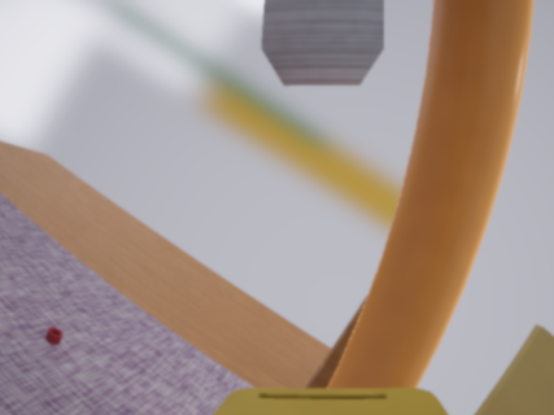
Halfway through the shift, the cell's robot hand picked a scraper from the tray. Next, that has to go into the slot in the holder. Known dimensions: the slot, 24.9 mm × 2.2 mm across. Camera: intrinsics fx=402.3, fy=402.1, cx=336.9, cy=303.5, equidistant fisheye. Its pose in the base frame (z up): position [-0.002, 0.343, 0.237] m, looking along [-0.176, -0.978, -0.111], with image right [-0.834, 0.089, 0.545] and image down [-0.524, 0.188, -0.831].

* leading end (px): [321, 85]
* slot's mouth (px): [321, 396]
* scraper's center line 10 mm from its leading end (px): [322, 38]
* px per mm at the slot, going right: 5.2
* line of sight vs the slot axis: 70 deg
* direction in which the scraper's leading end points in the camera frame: [-0.02, 0.96, 0.28]
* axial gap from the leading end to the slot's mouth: 60.3 mm
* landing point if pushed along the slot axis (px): [321, 396]

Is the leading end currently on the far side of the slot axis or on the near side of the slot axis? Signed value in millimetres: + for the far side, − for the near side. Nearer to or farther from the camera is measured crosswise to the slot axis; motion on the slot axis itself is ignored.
-0.1

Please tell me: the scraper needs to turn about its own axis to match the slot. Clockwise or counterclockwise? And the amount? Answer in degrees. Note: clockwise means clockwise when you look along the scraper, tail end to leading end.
1 deg counterclockwise

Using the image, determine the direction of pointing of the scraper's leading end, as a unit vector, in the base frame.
[-0.54, -0.09, -0.84]

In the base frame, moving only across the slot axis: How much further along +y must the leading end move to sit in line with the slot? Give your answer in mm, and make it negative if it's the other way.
-0.1

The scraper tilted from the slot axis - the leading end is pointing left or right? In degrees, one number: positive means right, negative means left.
-1

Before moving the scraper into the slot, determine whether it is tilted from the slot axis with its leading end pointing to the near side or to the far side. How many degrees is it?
9 deg to the far side

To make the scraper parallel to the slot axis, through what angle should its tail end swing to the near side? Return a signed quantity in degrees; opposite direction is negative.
-9
